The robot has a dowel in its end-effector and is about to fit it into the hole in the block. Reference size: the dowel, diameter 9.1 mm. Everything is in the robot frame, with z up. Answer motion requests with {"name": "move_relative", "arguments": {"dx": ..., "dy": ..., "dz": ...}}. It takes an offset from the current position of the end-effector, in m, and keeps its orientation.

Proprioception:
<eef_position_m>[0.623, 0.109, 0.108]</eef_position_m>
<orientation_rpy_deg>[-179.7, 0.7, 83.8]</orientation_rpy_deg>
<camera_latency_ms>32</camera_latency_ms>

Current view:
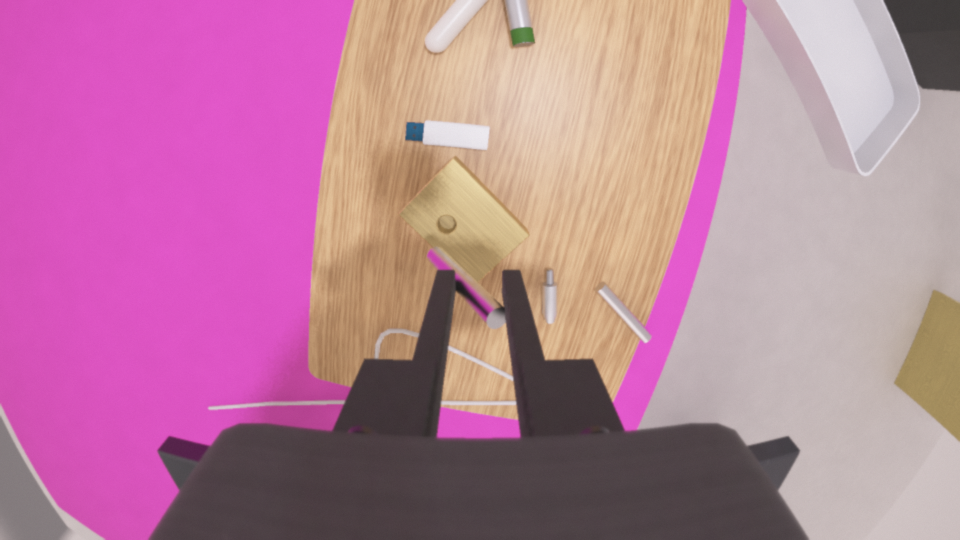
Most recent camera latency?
32 ms
